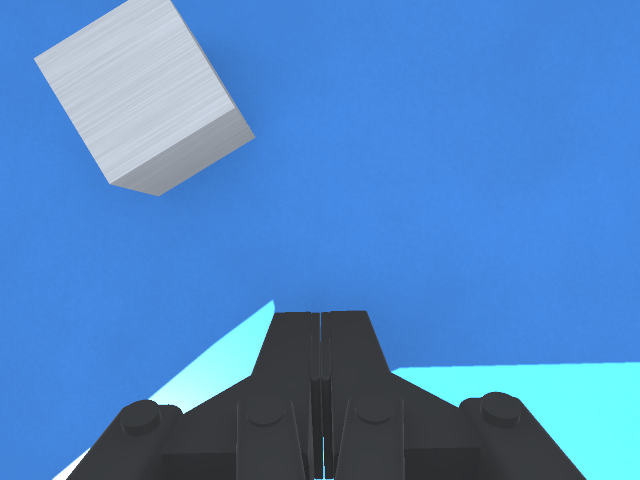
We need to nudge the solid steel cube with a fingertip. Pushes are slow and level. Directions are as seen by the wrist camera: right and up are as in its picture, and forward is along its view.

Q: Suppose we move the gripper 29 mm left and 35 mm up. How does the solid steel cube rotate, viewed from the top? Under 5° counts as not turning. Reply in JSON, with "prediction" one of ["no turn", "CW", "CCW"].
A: {"prediction": "CW"}

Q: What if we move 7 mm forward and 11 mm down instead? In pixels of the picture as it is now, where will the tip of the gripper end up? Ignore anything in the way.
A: (321, 407)

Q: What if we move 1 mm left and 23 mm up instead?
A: (319, 233)
